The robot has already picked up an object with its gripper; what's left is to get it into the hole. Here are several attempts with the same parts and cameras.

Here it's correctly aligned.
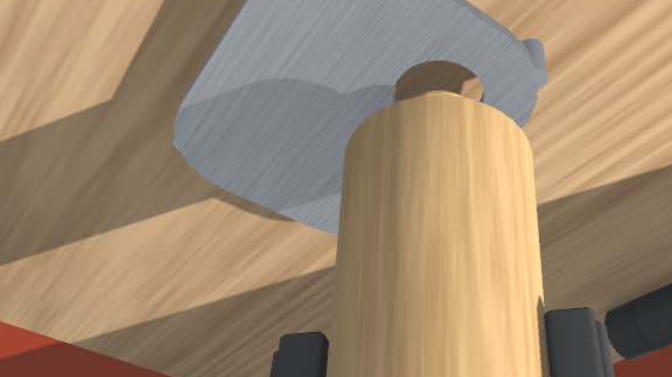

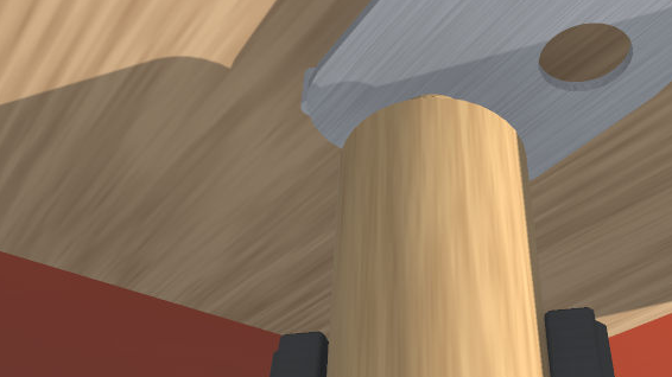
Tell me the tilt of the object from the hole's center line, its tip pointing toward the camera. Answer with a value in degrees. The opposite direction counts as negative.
-7.0
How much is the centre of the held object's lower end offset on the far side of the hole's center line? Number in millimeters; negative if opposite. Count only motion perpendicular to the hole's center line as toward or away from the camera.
+1.9
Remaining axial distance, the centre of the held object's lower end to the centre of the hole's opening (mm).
10.3 mm

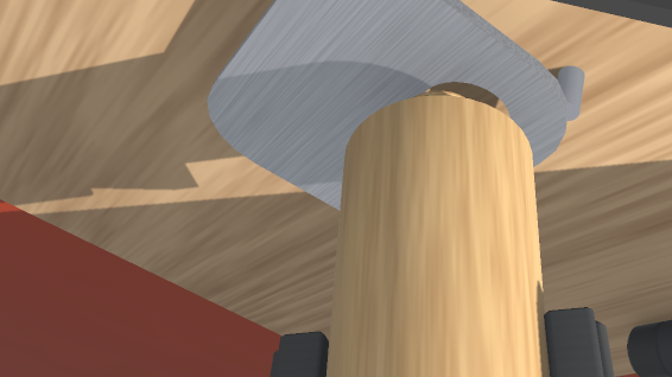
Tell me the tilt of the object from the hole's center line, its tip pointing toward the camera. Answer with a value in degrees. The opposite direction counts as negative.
-8.2
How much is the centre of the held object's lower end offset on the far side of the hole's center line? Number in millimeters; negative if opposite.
+1.1
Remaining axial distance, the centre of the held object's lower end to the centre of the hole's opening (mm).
1.8 mm

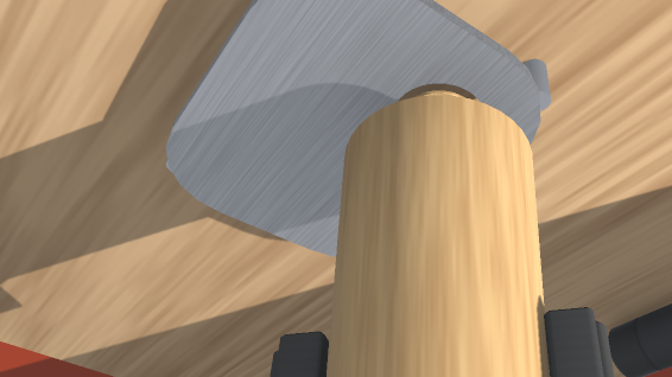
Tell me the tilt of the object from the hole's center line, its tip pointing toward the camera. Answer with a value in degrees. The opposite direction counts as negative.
0.0
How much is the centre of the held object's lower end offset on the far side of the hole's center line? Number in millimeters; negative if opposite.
0.0
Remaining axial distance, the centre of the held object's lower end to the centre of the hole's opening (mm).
0.2 mm

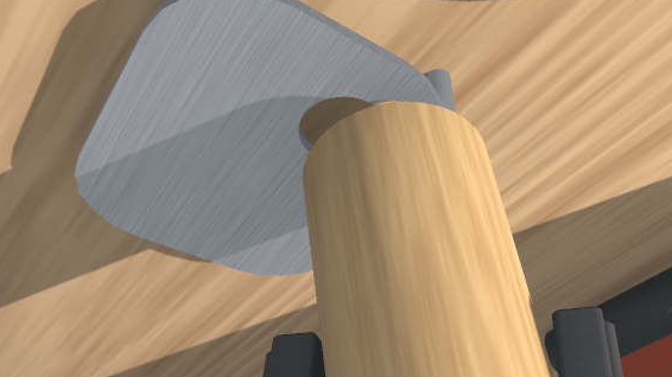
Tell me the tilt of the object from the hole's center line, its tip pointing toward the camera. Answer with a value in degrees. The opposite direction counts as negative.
-1.4
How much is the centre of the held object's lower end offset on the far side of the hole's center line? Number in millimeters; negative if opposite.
-1.2
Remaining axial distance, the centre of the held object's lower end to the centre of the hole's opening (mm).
1.0 mm

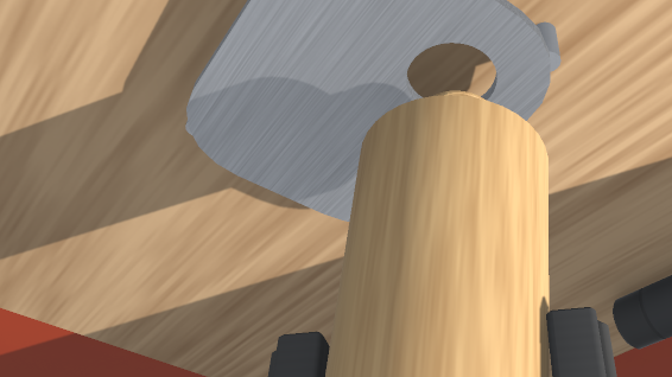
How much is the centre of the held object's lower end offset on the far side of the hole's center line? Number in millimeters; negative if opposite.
+1.8
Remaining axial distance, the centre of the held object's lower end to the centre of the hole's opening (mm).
9.5 mm
